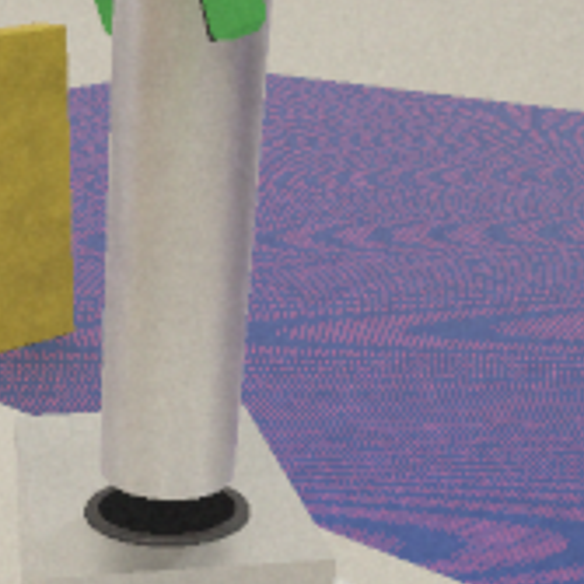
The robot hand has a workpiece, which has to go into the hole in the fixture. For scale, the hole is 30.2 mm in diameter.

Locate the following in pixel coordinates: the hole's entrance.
(167, 506)

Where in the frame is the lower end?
(166, 468)

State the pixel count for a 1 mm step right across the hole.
4.6

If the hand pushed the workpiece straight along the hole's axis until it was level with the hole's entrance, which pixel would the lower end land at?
(166, 506)

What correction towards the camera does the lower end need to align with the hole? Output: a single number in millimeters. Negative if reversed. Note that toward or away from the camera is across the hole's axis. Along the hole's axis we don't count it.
0.0

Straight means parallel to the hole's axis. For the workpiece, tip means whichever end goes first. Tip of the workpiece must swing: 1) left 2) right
2

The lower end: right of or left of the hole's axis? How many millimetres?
0.0 mm

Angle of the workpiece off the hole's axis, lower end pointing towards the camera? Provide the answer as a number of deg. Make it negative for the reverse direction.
-5

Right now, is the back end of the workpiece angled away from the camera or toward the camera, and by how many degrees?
Toward the camera, 5 degrees

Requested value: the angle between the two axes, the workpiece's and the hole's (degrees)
5°
